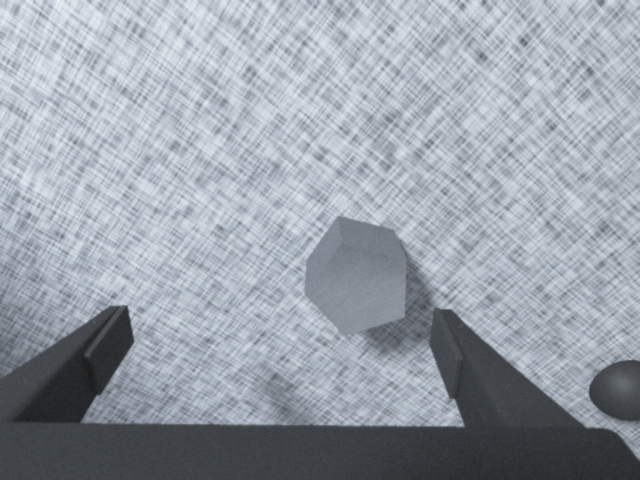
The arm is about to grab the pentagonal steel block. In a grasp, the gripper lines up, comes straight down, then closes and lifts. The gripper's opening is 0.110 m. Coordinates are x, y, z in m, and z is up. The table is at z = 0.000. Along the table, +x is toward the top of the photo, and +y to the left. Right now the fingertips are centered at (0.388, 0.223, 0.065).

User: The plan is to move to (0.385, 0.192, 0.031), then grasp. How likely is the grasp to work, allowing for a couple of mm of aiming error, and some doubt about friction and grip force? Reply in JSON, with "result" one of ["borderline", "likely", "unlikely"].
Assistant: {"result": "likely"}

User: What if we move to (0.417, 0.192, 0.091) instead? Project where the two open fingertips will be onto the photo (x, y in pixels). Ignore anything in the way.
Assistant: (185, 288) and (572, 293)

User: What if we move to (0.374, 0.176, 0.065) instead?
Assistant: (261, 354) and (549, 356)

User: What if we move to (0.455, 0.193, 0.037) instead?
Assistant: (211, 122) and (512, 126)

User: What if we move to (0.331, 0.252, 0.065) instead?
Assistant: (85, 436) and (347, 438)

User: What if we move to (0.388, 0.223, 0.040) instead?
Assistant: (155, 288) and (416, 291)

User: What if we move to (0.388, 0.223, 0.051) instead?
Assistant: (145, 303) and (422, 305)

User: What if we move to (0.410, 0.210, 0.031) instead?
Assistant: (183, 230) and (446, 234)
